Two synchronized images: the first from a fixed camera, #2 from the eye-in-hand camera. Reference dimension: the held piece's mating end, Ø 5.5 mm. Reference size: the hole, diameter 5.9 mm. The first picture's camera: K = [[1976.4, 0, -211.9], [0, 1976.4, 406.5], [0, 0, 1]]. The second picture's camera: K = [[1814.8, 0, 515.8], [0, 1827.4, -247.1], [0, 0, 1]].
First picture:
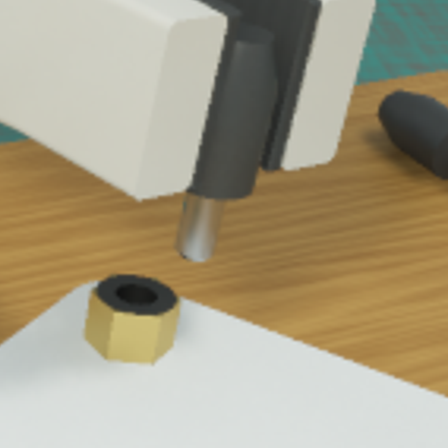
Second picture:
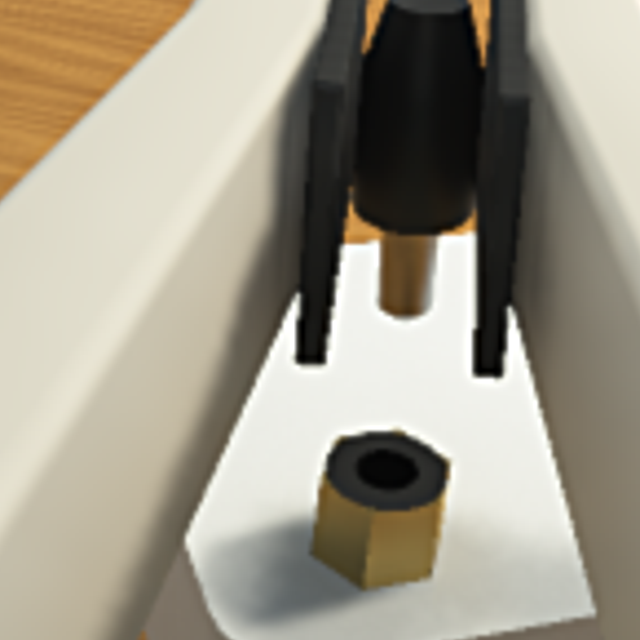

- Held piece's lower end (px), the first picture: (192, 254)
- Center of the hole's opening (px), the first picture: (136, 294)
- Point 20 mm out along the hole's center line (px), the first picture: (159, 167)
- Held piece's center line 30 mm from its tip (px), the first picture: (241, 45)
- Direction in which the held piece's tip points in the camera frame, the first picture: [-0.10, 0.85, 0.52]
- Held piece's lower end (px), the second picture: (404, 310)
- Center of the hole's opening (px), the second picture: (386, 470)
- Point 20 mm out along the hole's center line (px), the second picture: (413, 275)
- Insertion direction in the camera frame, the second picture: [-0.14, 0.96, 0.25]
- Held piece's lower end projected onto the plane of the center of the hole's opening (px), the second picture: (390, 410)
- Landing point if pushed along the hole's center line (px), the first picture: (179, 324)
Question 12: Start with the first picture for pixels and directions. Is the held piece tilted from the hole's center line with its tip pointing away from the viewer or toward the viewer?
Toward
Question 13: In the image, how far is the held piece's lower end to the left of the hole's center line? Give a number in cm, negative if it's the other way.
-0.66
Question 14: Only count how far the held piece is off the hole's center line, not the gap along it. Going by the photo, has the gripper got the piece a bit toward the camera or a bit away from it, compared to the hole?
A bit toward the camera, 6.2 mm.
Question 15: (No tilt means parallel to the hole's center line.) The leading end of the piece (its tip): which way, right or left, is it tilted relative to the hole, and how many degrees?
Left, 2°
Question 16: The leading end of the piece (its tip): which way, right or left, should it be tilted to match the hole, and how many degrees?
Right, 2°
